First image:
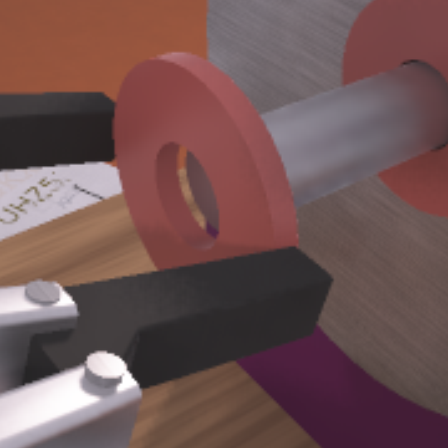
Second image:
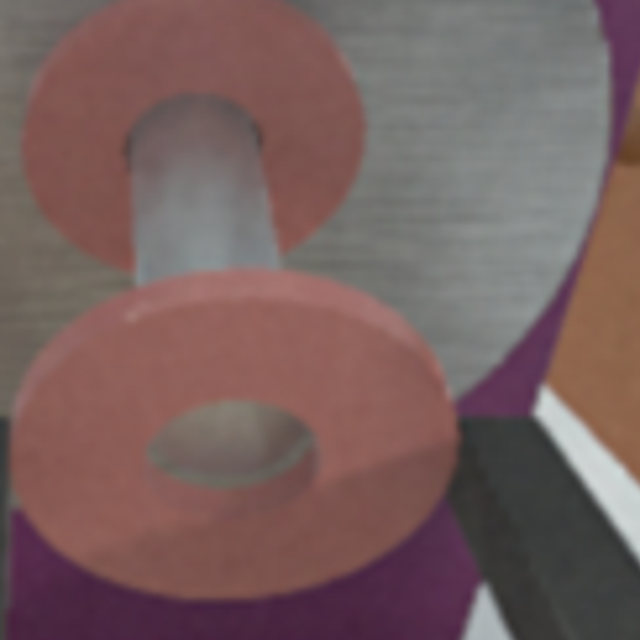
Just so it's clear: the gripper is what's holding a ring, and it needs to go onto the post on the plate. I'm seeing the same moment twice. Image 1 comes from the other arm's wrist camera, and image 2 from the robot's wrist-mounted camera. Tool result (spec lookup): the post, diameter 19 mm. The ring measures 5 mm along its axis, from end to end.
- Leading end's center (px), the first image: [208, 188]
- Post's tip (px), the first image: [215, 185]
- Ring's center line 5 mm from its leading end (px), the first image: [186, 196]
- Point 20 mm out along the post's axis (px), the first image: [121, 221]
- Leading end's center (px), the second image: [228, 431]
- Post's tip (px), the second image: [227, 422]
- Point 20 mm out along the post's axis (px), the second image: [244, 557]
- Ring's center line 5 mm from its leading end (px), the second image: [232, 462]
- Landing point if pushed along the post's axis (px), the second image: [227, 422]
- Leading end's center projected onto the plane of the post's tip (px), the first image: [215, 185]
